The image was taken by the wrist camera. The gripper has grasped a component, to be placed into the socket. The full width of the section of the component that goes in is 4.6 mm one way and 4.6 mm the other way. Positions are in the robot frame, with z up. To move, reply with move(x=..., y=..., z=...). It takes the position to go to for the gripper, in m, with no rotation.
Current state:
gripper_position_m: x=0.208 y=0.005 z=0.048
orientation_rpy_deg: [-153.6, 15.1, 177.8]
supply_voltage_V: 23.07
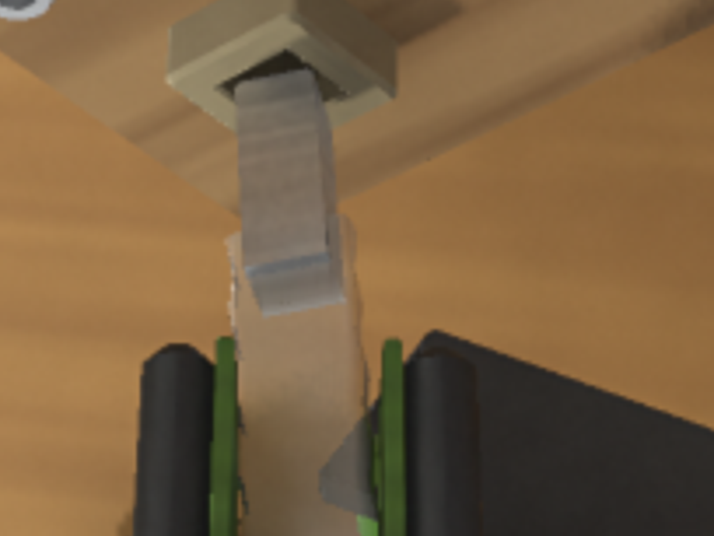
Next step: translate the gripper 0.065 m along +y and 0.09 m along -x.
move(x=0.118, y=0.070, z=0.048)
